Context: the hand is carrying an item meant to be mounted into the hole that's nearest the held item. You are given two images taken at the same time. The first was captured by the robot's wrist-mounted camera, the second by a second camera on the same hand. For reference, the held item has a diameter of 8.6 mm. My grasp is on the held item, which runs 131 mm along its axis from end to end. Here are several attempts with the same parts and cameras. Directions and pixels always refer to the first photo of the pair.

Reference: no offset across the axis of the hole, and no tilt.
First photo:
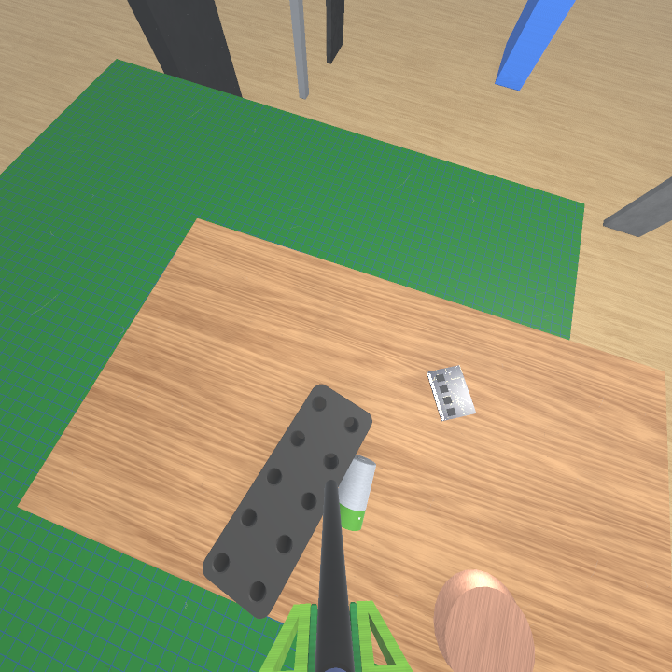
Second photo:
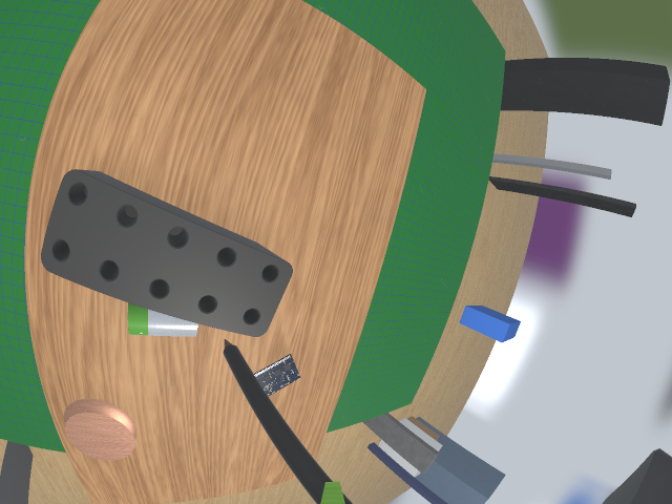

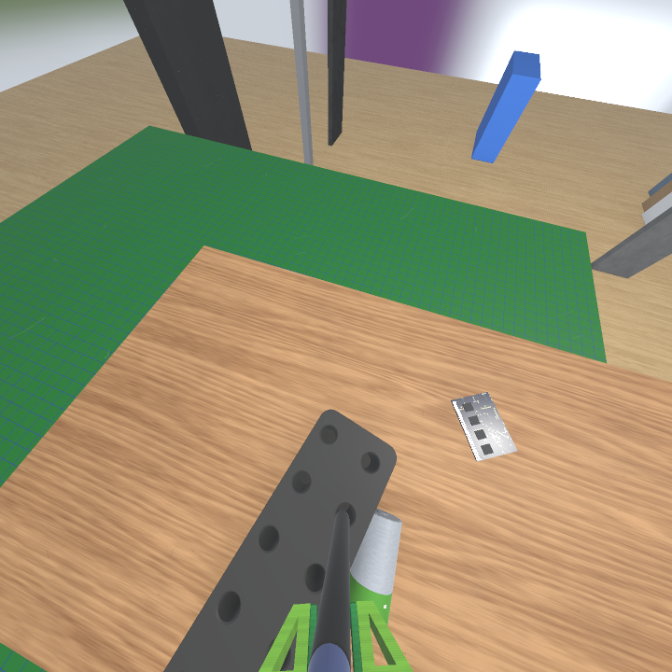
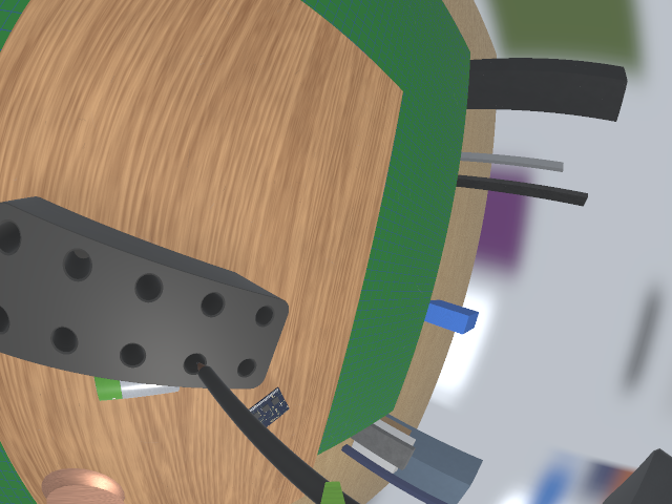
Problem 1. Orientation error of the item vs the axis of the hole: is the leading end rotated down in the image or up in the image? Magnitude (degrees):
0°
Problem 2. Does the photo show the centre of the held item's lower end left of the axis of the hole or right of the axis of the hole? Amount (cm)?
Left, 0.17 cm
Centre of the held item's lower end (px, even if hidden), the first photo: [342, 513]
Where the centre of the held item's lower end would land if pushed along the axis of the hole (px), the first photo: [342, 512]
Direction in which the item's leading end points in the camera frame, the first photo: [0.05, 0.43, 0.90]

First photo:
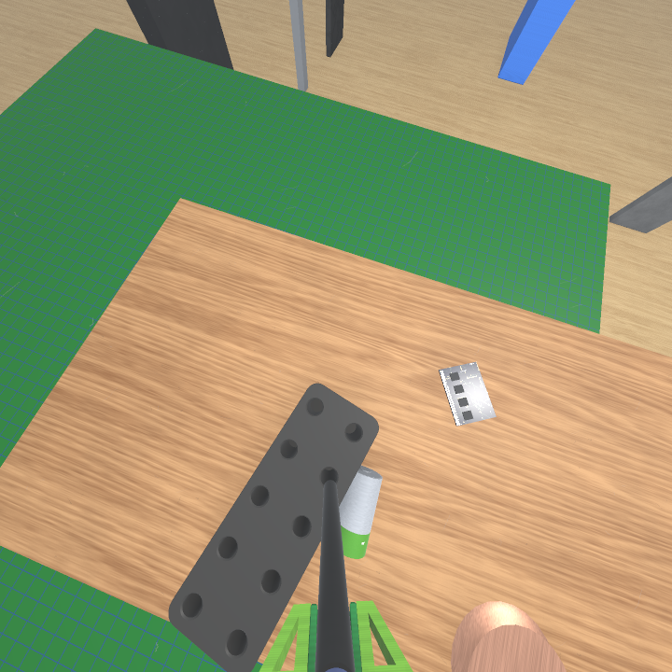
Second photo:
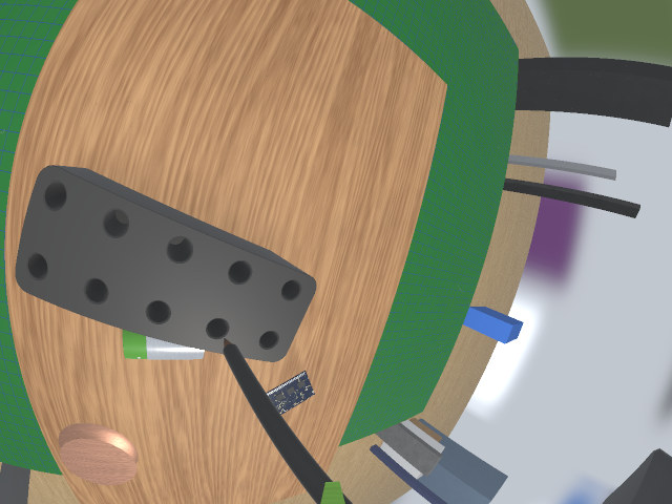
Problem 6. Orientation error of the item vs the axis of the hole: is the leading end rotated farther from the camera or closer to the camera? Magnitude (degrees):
0°
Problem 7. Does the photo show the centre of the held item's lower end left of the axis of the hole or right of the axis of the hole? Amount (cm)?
Right, 0.09 cm
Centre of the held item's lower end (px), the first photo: [330, 480]
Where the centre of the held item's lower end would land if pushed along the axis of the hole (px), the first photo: [330, 475]
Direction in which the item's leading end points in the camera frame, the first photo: [-0.03, 0.26, 0.97]
